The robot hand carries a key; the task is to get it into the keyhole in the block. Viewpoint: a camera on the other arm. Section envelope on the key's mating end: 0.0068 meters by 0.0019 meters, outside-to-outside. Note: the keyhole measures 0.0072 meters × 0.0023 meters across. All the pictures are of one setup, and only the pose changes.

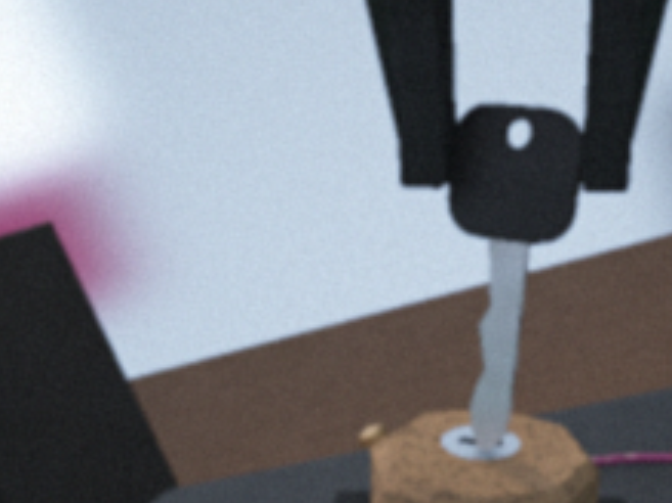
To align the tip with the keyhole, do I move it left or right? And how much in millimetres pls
1 mm left
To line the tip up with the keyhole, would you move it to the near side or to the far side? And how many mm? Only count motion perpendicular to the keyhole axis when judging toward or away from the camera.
3 mm to the far side
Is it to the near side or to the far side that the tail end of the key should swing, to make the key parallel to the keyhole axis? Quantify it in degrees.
9.3° to the near side
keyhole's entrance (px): [480, 442]
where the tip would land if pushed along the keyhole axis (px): [484, 450]
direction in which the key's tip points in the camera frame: [-0.10, 0.97, 0.24]

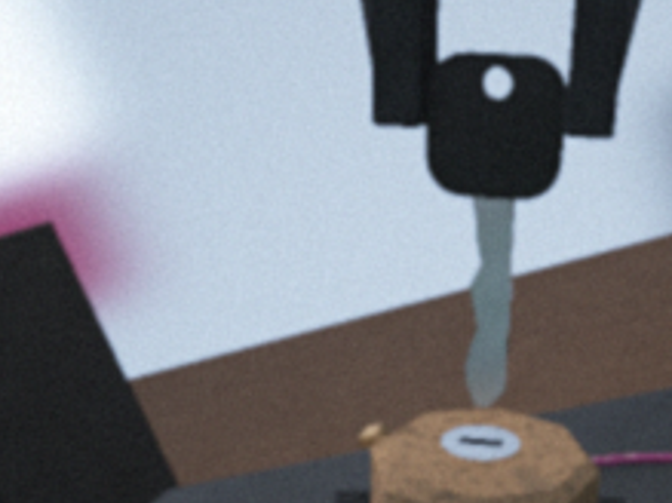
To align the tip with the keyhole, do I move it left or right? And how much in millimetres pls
0 mm
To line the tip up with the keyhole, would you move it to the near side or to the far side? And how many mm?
0 mm
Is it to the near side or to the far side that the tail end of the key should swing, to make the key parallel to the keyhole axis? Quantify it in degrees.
0.0°
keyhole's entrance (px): [480, 442]
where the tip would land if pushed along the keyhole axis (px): [480, 442]
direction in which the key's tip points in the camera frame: [-0.04, 0.92, 0.39]

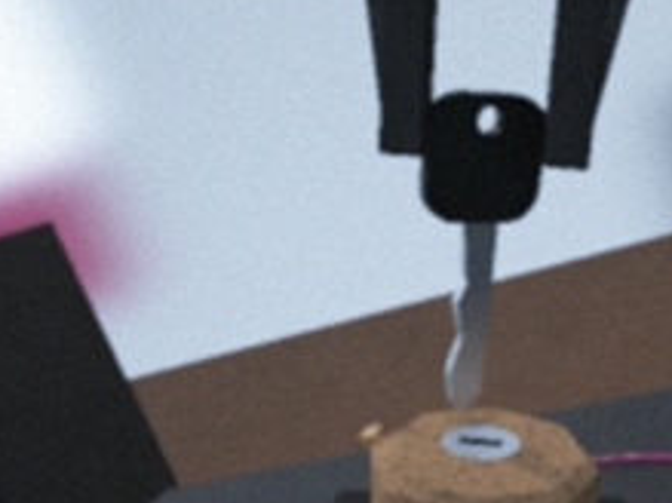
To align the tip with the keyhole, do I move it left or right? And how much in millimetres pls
4 mm right
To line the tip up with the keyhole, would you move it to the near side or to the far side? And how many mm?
12 mm to the near side
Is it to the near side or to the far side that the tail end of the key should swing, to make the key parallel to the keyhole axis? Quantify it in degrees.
3.1° to the far side
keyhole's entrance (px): [480, 442]
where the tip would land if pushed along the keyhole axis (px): [459, 413]
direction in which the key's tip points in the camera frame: [-0.10, 0.89, 0.44]

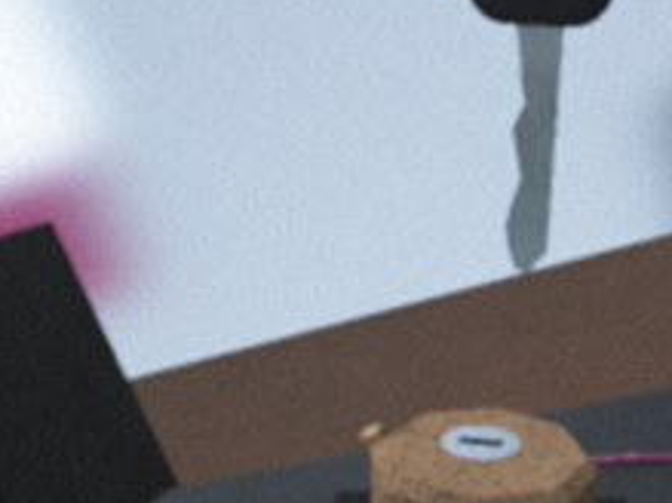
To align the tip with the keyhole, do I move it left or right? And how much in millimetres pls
5 mm left
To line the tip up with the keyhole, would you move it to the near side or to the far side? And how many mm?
3 mm to the far side
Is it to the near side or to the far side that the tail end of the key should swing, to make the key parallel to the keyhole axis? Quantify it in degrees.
0.0°
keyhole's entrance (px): [480, 442]
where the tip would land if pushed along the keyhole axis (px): [511, 451]
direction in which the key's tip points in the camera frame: [-0.05, 0.92, 0.40]

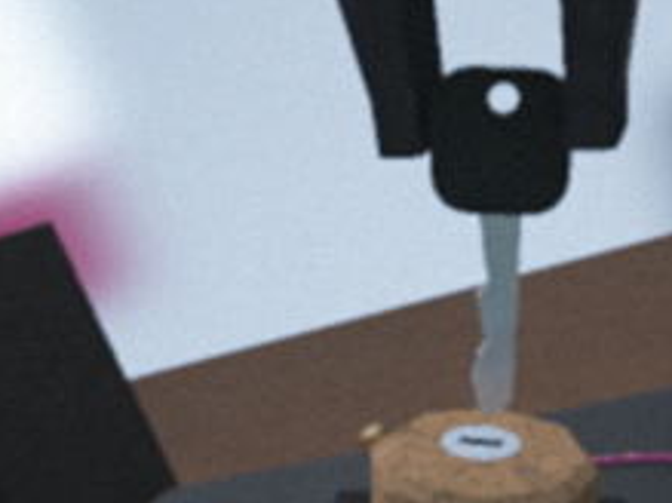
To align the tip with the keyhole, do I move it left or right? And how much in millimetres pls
1 mm left
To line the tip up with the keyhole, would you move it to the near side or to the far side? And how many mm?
0 mm
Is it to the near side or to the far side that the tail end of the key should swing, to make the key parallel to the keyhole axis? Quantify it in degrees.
5.2° to the far side
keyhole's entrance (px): [480, 442]
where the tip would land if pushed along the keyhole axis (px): [488, 443]
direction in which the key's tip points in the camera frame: [-0.03, 0.88, 0.48]

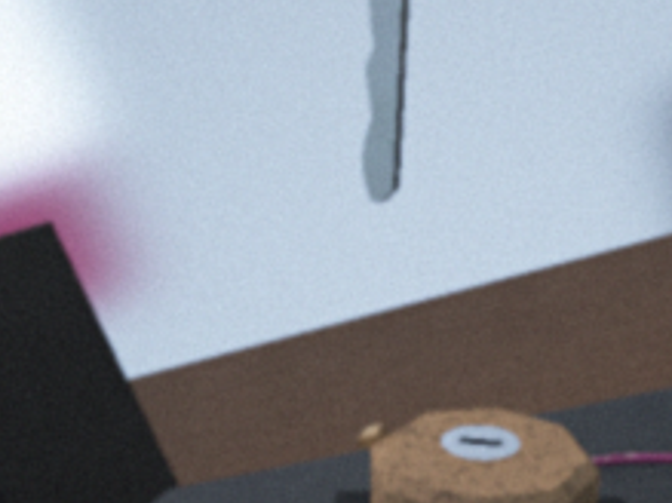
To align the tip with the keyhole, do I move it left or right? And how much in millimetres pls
17 mm right
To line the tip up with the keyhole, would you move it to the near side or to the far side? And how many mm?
11 mm to the near side
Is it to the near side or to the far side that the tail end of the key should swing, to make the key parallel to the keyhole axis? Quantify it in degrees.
12.9° to the far side
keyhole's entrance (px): [480, 442]
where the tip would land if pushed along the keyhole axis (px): [379, 413]
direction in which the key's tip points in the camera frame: [-0.10, 0.80, 0.59]

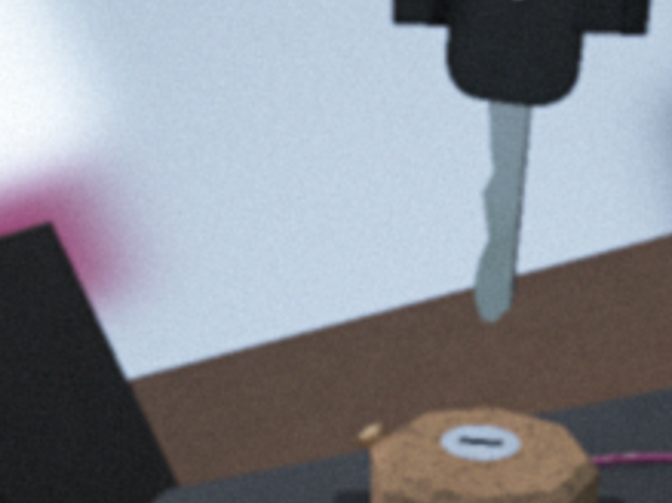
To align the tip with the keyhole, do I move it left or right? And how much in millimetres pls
1 mm left
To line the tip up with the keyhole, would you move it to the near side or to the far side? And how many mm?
5 mm to the near side
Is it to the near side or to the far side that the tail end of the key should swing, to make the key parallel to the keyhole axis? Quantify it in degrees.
2.6° to the far side
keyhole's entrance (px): [480, 442]
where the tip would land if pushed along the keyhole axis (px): [484, 430]
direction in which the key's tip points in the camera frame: [-0.08, 0.90, 0.44]

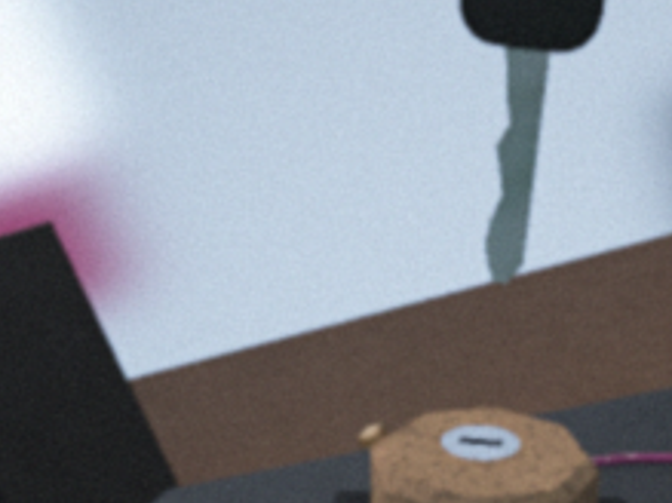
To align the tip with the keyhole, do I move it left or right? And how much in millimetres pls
2 mm left
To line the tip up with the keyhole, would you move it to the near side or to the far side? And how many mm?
1 mm to the near side
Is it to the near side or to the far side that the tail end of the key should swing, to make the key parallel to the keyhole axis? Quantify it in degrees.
0.6° to the far side
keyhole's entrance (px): [480, 442]
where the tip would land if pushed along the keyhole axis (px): [490, 440]
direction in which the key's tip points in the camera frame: [-0.10, 0.91, 0.40]
